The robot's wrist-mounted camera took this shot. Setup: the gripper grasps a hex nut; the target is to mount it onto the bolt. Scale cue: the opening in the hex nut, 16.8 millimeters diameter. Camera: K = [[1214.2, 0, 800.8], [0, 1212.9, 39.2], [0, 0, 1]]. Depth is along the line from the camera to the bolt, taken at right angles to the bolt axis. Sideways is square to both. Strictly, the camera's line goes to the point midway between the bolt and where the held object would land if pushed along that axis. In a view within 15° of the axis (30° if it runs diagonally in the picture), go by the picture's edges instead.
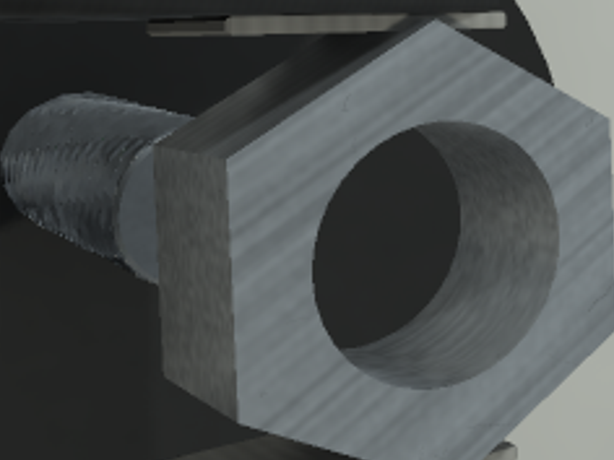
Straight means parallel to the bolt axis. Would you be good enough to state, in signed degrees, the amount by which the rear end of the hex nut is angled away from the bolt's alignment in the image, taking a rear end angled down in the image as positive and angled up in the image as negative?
-2°

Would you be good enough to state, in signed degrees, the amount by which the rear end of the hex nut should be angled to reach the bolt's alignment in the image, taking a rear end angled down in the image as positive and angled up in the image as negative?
+2°

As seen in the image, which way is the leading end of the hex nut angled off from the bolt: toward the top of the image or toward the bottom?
bottom

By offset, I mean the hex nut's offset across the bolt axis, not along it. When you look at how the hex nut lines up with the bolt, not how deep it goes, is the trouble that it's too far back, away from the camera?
No

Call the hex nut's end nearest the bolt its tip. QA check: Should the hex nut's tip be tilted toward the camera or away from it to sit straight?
The tip should be tilted 2° toward the camera.

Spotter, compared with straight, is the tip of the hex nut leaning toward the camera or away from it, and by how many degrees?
Away from the camera, 2°

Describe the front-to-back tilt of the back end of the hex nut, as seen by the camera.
Leaning toward the camera

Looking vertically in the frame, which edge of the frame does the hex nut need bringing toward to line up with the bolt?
The bottom edge

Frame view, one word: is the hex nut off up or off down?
up

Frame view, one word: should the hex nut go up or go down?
down
